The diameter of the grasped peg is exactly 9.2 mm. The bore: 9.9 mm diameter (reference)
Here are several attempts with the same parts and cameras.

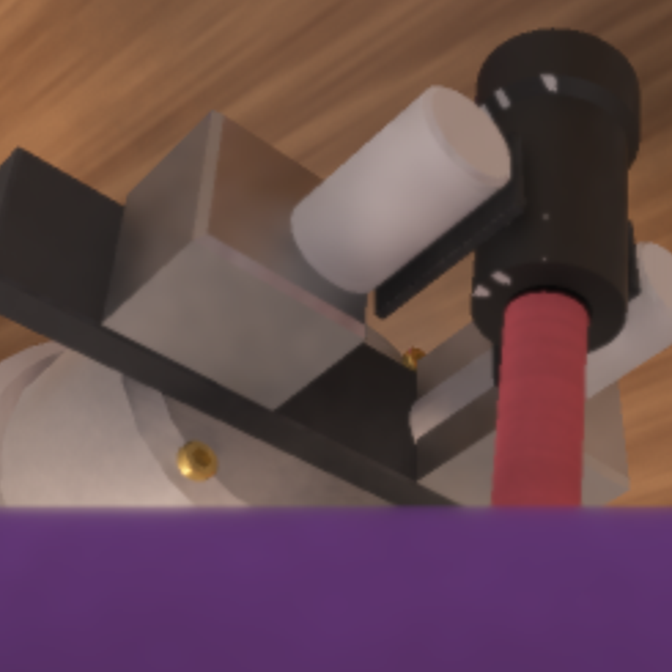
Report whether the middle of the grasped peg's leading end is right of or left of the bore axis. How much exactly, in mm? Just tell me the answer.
Left, 0.2 mm

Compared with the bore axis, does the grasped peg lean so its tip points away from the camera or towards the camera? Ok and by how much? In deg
Towards, 1.3°

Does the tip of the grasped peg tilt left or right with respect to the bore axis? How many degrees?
Right, 0.6°
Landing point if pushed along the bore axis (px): (547, 303)
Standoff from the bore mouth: 2.0 mm

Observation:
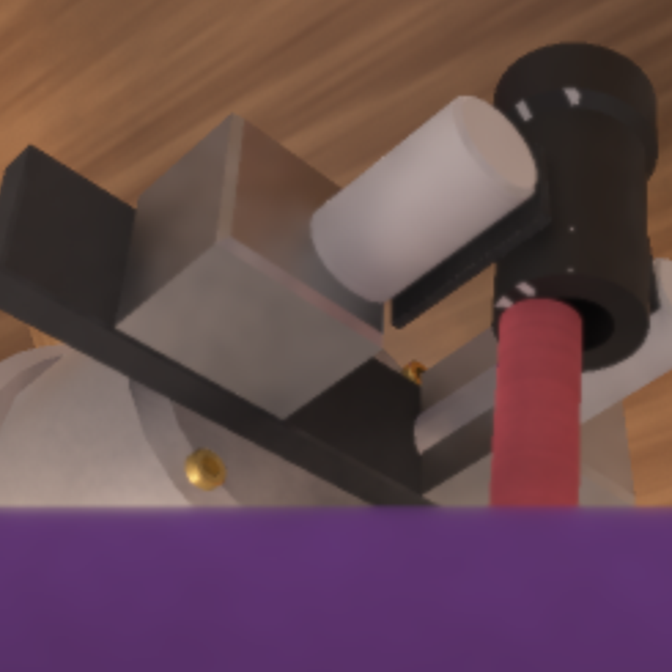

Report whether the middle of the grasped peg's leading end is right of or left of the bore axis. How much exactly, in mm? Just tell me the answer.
Left, 3.3 mm

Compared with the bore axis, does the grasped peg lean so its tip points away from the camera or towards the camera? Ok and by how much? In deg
Away, 0.1°

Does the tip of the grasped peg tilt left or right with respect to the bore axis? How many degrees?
Right, 0.1°
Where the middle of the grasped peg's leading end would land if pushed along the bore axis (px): (541, 324)
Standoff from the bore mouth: 0.2 mm

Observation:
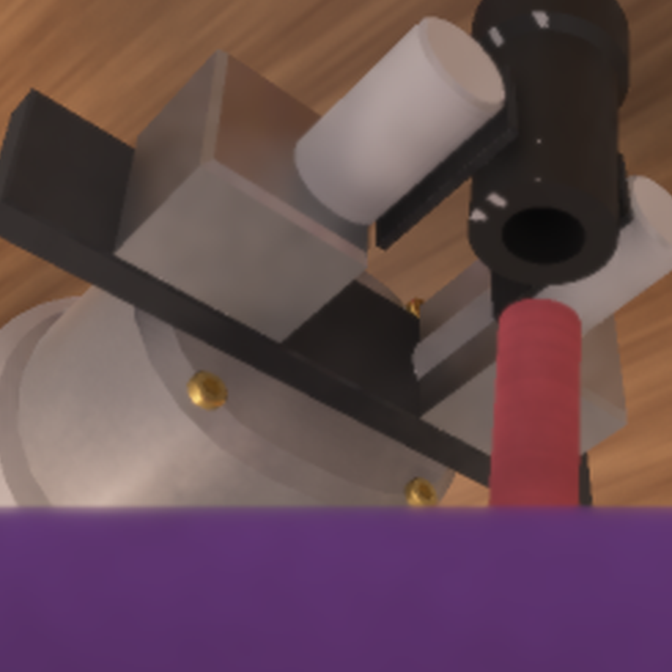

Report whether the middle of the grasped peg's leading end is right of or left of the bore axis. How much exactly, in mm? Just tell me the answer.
0.0 mm

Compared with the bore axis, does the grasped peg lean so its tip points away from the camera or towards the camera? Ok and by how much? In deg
0.0°

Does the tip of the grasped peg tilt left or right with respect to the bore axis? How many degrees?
0.0°
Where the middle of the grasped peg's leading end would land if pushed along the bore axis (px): (543, 238)
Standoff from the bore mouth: 13.0 mm
